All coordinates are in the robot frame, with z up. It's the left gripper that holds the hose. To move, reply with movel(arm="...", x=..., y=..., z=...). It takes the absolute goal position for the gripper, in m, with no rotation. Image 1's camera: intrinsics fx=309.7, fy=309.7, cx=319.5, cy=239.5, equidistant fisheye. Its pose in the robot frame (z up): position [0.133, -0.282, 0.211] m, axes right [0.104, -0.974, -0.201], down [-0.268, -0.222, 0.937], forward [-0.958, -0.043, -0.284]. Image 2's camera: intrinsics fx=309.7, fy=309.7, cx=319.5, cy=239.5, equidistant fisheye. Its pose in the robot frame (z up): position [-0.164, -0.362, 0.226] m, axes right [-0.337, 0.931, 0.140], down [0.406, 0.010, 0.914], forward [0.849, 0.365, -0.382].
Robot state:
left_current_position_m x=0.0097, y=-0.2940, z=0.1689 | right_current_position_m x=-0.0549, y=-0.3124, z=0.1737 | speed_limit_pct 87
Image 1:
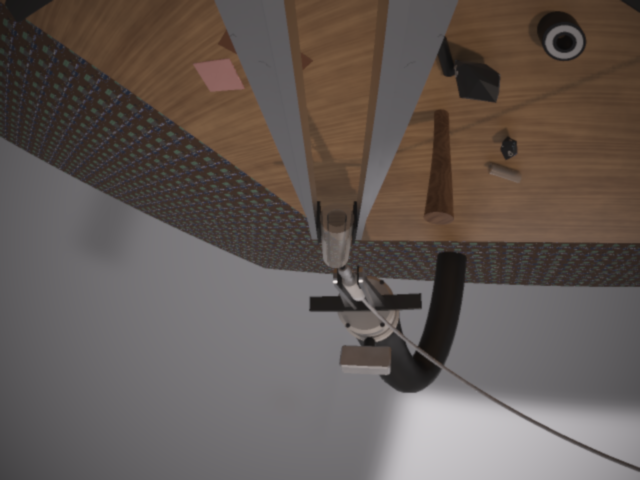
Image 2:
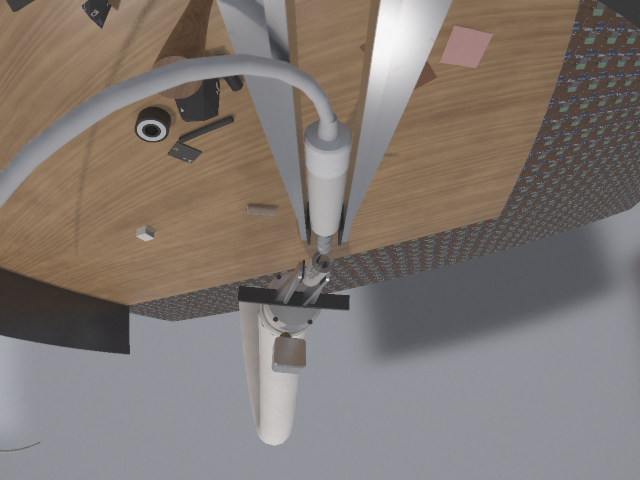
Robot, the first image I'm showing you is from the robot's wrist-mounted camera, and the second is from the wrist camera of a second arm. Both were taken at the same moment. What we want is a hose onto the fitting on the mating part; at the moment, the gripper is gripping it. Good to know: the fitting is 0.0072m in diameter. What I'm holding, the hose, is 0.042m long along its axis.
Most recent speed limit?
87%
